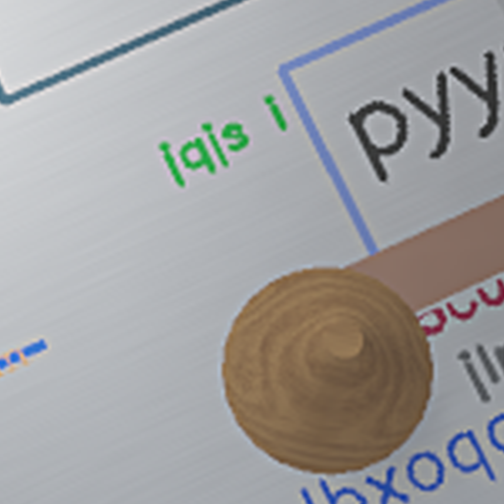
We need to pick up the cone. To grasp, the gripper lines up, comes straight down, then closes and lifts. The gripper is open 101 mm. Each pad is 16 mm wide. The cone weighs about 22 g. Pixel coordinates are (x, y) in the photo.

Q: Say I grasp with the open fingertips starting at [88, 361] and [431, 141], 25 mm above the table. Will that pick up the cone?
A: No.
